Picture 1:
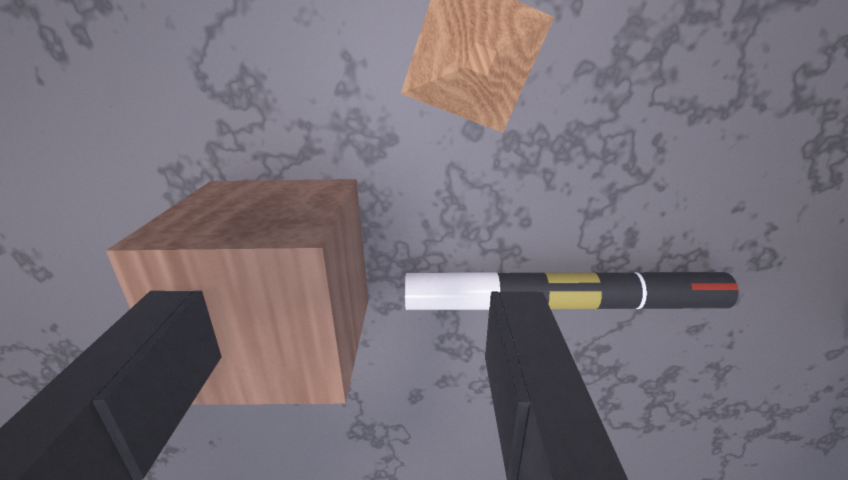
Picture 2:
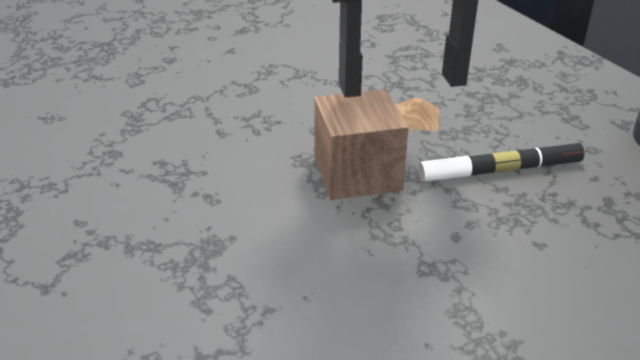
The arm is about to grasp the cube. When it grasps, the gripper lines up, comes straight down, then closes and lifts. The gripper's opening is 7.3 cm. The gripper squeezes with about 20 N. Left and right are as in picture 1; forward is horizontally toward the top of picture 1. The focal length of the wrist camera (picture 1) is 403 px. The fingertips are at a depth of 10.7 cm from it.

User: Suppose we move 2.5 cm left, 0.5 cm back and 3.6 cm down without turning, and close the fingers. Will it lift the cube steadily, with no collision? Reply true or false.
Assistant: false

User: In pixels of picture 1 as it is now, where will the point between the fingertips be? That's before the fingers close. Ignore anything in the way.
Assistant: (297, 271)
